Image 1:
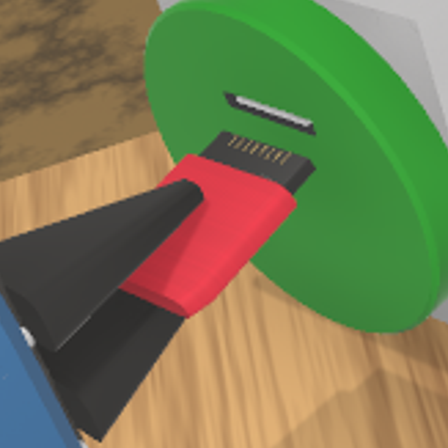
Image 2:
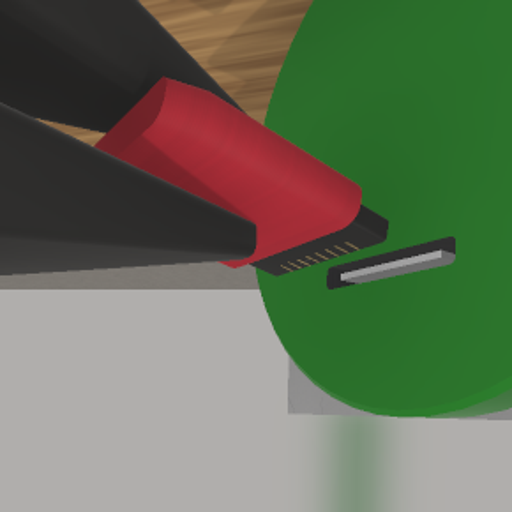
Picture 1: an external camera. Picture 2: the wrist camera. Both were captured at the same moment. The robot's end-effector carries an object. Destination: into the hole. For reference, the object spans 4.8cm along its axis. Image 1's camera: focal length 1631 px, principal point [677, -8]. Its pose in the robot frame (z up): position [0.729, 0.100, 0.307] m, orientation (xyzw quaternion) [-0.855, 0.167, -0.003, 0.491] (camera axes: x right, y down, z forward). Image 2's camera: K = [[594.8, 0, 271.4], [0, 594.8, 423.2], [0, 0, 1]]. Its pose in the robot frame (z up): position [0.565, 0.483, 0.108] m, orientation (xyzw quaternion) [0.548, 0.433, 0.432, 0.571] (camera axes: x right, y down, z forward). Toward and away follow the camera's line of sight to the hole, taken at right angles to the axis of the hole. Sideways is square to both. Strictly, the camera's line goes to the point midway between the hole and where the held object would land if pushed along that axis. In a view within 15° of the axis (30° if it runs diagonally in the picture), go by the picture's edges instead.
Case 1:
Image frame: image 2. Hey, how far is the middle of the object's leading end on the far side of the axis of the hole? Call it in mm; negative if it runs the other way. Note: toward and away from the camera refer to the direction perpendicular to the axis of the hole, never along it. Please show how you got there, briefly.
Image 2: leading end at [326, 251], hole at [384, 265]
Image 1: leading end at [268, 149], hole at [269, 113]
Let g be the gap along the axis, d the offset away from image 2's camera, and s the offset downward in image 2
s ≈ -0.1 mm
In image 2 it looks 12.3 mm out along the axis: 0.69 g + 0.72 d = 12.3
In image 1 it looks 5.6 mm out along the axis: 0.89 g - 0.26 d - 0.37 s = 5.6
Solving: g = 8.8 mm, d = 8.7 mm
Answer: 8.7
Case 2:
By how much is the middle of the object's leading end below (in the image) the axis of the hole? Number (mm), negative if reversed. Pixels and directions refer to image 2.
-0.1
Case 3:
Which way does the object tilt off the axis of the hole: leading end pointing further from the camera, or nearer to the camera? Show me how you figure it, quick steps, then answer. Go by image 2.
If it were straight, the object would be seen about 49° from end-on
It's seen about 54° from end-on
Its rear end leans 54 - 49 = 5° further from the camera, so its leading end points nearer to the camera
Answer: Nearer
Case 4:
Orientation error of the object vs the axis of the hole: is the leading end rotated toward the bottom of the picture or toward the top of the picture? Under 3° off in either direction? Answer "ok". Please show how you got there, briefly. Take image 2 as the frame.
Leading end at [326, 251]
30 mm back along its center line: [205, 189]
If it were straight, that would be at [203, 221]
The difference has a component of 31.7 px toward the top of the picture
At about 5.89 px/mm, that's 31.7 / 5.89 = 5.4 mm
Its rear end leans asin(5.4 / 30) = 10° that way, so its leading end points toward the bottom of the picture
Answer: Down
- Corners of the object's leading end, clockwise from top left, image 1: [221, 129], [309, 157], [317, 169], [229, 140]
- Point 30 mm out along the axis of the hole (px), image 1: [180, 180]
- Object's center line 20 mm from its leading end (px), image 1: [216, 206]
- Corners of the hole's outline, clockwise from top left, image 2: [327, 267], [455, 234], [455, 263], [326, 290]
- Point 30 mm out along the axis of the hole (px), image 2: [269, 237]
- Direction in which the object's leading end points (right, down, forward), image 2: [0.78, 0.20, 0.59]
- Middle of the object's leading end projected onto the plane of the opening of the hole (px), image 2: [356, 258]
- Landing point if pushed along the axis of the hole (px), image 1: [293, 129]
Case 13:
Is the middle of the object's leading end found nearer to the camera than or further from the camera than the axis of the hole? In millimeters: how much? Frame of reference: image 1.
4.8 mm nearer
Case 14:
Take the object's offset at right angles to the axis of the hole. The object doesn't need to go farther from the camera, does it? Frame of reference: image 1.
Yes, it does.
